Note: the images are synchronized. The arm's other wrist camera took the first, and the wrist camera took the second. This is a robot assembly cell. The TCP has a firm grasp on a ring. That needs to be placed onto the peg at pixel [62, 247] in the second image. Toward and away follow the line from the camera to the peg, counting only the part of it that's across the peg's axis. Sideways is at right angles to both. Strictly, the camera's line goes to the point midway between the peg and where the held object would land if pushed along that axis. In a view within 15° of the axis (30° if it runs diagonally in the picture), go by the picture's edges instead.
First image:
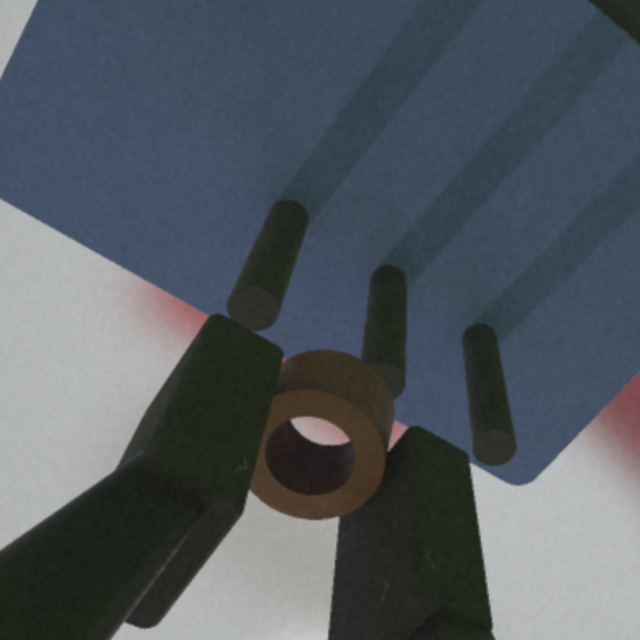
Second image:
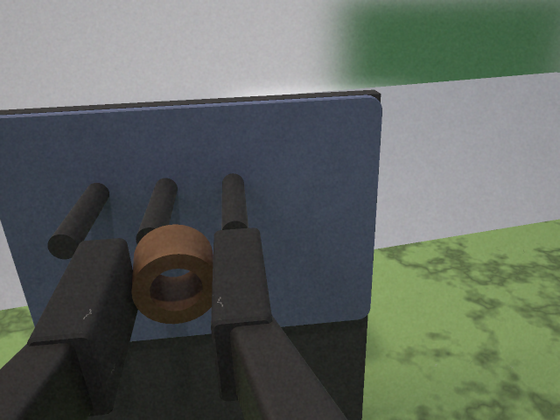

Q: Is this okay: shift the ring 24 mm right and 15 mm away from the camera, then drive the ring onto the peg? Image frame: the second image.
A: No. That move goes the wrong way. Tilt the ring's tail end 8 deg left, pivoting on its leading end. Move the ring 24 mm left and 15 mm away from the camera. Then slide it straight on.
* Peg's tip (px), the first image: (494, 448)
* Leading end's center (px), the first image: (328, 409)
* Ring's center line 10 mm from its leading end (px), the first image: (314, 446)
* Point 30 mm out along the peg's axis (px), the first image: (514, 591)
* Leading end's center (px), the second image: (174, 257)
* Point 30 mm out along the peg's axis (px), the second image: (13, 322)
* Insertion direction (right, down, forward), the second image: [-0.11, -0.42, 0.90]
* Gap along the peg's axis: 12 mm
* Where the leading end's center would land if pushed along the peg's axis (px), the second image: (178, 234)
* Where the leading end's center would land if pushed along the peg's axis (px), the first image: (336, 364)
